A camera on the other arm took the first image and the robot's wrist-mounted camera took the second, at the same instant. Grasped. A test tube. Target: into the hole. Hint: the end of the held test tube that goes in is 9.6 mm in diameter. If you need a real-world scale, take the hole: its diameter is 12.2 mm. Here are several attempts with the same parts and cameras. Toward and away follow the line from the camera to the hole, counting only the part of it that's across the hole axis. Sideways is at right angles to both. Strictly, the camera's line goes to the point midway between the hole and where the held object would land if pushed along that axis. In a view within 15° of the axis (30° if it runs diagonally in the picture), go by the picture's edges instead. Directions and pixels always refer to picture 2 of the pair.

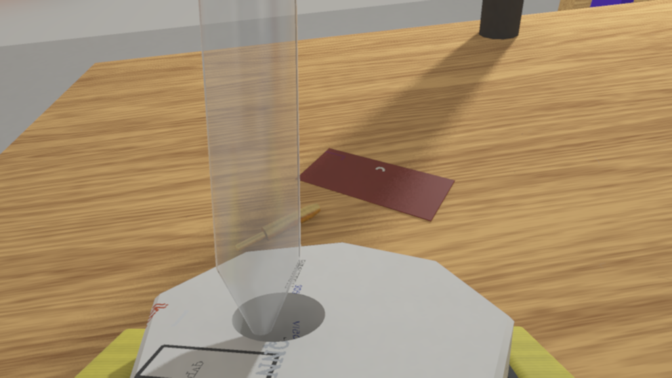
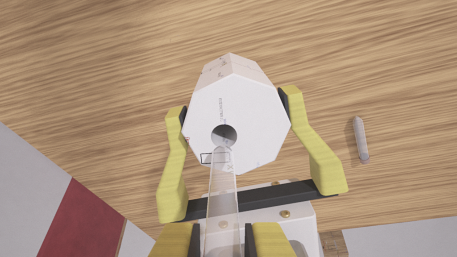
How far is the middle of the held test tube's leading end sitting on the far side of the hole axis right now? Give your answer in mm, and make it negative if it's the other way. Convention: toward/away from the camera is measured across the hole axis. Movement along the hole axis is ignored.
4.9
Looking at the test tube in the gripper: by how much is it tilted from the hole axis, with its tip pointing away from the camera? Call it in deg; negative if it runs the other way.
0
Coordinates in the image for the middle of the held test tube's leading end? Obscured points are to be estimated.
(222, 146)
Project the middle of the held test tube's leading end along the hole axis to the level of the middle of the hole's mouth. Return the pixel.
(222, 146)
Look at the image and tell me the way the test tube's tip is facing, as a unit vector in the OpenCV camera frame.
[-0.02, -0.38, 0.93]

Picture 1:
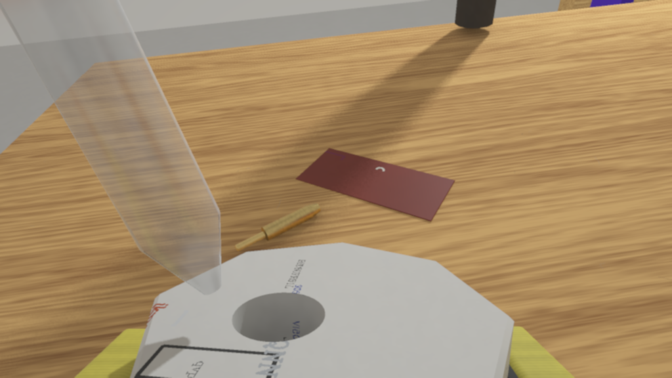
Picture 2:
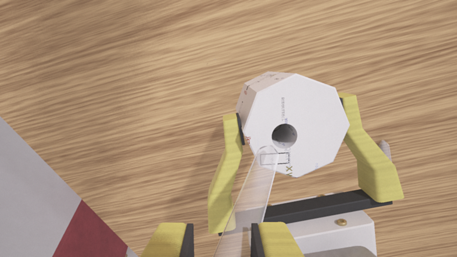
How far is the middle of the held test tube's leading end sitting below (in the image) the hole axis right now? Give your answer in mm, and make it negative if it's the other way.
3.8
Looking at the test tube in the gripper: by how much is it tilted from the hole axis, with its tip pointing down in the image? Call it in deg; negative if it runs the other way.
-10
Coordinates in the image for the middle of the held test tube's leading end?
(270, 147)
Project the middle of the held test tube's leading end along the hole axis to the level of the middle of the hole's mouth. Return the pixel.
(268, 144)
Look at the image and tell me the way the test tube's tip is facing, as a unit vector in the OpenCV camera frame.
[0.29, -0.38, 0.88]

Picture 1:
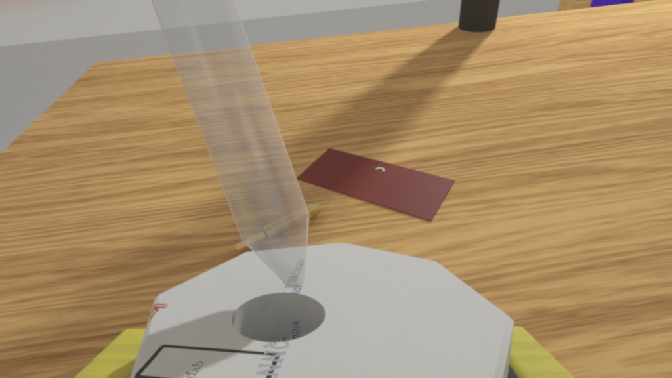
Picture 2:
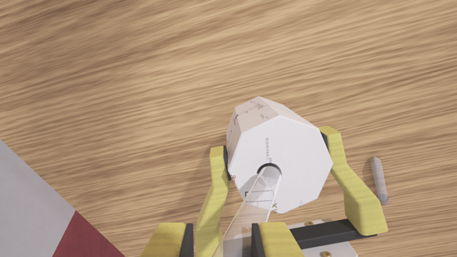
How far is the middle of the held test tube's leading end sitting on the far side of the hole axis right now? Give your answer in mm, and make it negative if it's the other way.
-2.8
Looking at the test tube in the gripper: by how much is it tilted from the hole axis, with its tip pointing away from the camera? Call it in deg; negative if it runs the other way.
9
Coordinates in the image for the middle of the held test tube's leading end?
(273, 169)
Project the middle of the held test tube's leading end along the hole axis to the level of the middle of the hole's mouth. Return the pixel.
(272, 167)
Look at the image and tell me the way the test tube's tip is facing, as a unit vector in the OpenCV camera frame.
[0.31, -0.20, 0.93]

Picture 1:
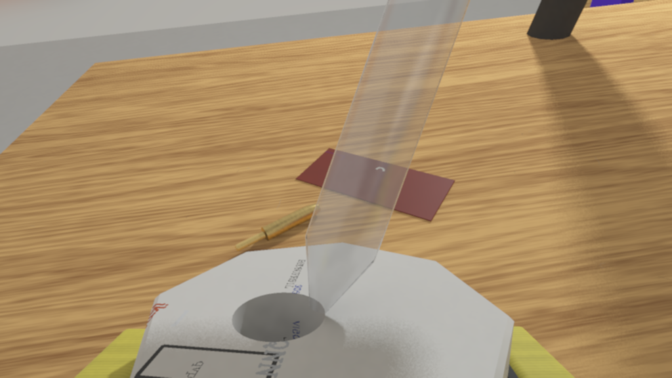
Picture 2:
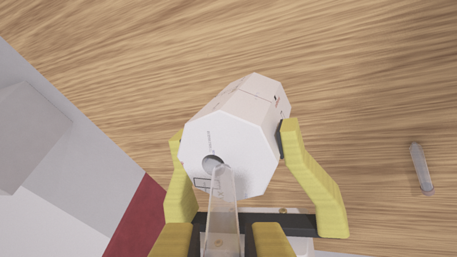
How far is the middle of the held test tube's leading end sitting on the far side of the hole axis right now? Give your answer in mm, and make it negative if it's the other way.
-3.1
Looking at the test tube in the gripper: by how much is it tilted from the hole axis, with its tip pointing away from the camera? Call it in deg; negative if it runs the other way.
19
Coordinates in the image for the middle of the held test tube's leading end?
(222, 166)
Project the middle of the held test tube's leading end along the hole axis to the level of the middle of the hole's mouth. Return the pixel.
(223, 165)
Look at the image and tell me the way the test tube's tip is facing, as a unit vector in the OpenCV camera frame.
[-0.02, -0.22, 0.98]

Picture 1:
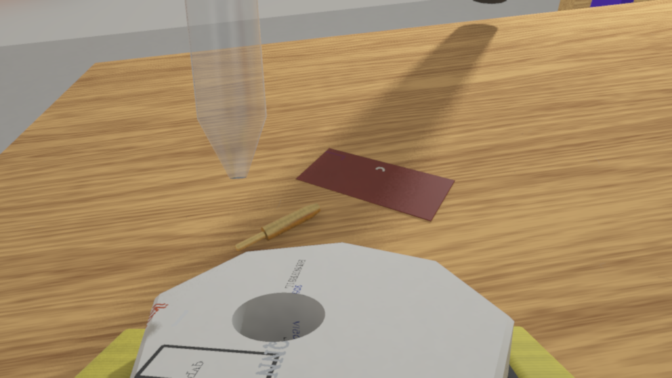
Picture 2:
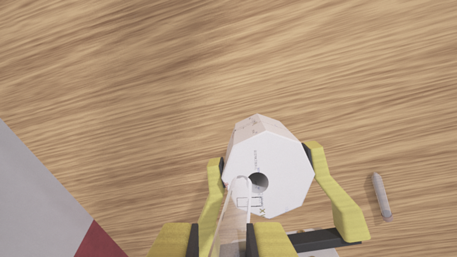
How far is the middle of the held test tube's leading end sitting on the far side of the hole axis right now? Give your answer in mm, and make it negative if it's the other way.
-8.8
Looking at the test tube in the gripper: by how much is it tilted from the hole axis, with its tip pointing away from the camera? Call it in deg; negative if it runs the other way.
3
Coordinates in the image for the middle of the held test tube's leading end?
(242, 179)
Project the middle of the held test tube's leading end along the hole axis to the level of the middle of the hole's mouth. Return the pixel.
(242, 168)
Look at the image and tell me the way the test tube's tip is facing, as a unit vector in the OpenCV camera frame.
[0.11, -0.12, 0.99]
